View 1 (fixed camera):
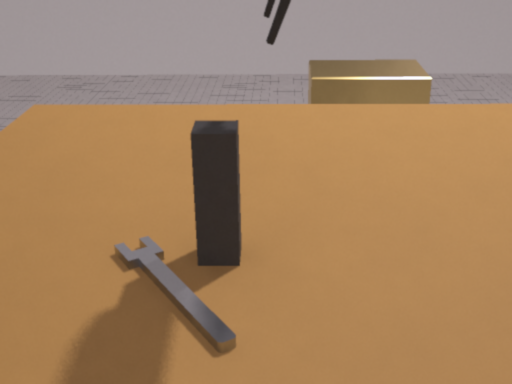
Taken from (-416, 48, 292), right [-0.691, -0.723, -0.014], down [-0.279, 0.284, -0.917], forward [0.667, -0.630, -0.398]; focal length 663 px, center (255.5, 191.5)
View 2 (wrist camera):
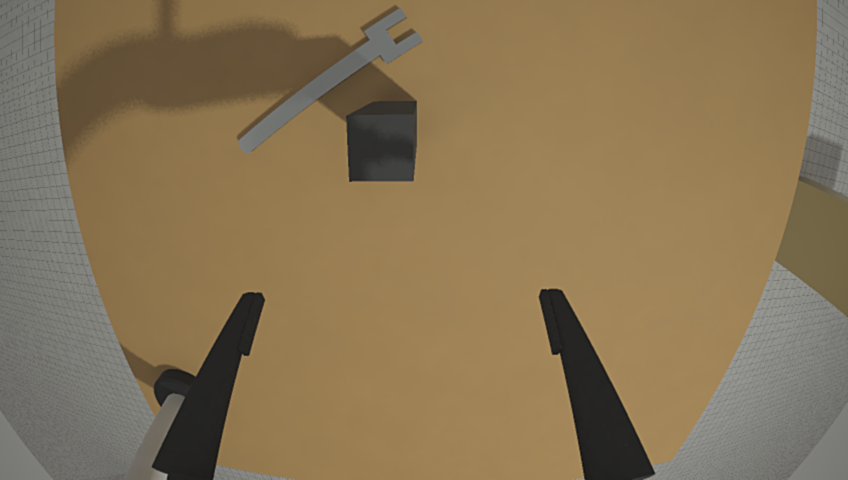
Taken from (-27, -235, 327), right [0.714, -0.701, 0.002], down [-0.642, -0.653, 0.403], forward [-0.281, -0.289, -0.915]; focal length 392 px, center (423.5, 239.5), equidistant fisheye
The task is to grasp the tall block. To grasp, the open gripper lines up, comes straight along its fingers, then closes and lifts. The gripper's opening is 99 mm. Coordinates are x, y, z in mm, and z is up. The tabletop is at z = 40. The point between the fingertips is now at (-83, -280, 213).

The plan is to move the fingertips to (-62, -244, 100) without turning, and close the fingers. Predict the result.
It's held firmly, and lifts cleanly.

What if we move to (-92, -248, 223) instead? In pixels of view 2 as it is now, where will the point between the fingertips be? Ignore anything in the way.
(303, 266)

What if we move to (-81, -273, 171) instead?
(395, 231)

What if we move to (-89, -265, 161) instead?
(372, 222)
